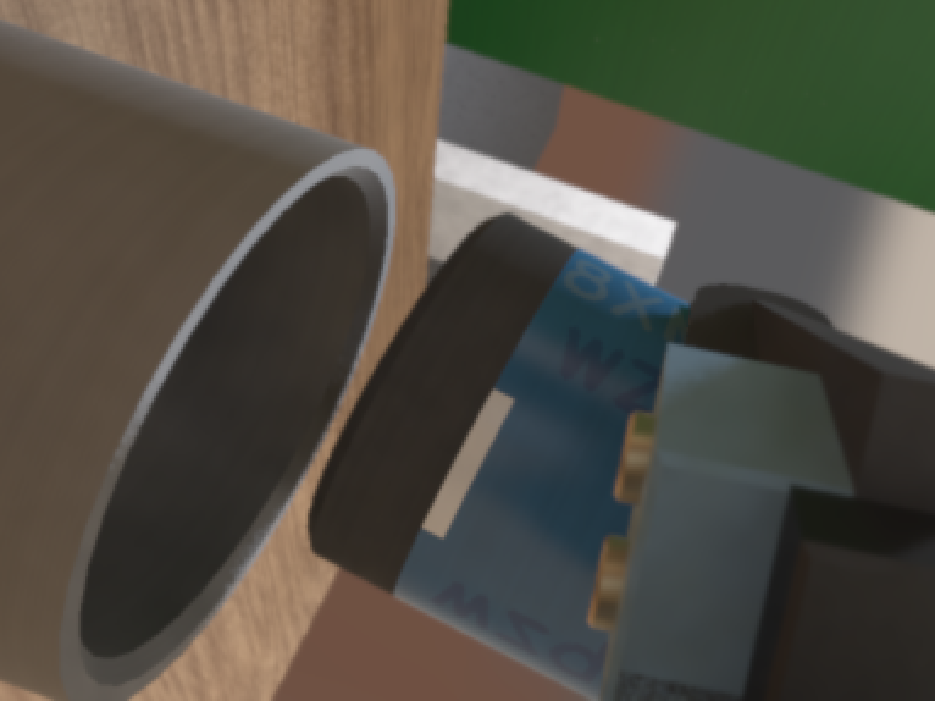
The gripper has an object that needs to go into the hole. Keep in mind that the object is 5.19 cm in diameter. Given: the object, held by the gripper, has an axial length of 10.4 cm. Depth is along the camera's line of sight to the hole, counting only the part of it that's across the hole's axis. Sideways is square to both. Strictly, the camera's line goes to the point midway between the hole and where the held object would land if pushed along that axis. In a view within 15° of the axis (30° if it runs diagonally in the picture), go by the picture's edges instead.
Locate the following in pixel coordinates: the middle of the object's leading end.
[411, 366]
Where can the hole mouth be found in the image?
[269, 401]
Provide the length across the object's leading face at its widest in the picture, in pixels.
361 px
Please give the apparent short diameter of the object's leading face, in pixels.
52 px
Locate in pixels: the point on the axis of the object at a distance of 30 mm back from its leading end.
[595, 461]
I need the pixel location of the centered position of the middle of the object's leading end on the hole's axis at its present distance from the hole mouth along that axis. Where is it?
[356, 432]
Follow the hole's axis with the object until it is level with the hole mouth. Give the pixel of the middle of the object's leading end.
[336, 339]
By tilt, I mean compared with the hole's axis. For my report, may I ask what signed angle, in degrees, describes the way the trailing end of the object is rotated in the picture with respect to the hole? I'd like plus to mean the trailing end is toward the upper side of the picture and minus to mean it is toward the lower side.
-7°
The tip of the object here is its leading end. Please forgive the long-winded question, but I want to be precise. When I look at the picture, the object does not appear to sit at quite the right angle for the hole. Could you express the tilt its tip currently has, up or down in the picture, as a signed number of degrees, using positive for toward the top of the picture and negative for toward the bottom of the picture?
+7°
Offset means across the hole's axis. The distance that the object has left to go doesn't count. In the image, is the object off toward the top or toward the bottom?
Top
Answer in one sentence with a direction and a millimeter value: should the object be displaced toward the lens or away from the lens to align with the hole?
It should be displaced 15.1 mm toward the lens.
